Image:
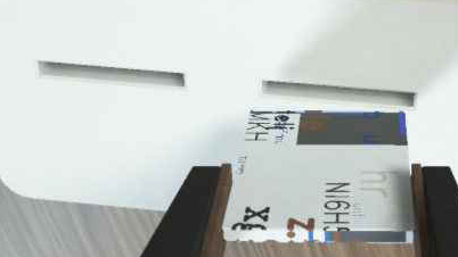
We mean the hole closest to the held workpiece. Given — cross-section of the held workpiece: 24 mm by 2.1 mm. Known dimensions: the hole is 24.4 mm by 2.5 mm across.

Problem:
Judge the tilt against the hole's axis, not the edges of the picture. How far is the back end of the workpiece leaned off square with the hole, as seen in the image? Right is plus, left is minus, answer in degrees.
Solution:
5°
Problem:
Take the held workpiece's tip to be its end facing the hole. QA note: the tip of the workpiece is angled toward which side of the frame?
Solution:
Left
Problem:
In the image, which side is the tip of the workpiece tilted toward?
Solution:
Left
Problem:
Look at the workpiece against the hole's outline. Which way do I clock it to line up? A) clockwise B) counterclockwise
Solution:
A
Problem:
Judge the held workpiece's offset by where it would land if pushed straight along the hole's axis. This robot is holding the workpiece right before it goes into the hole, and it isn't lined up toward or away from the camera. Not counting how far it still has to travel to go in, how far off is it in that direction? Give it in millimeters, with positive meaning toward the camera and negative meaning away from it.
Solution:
-2 mm
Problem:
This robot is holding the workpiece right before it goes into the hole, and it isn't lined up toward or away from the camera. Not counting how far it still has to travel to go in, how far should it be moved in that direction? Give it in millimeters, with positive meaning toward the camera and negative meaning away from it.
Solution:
+2 mm
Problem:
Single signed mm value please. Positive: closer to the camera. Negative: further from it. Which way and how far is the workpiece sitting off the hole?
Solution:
-2
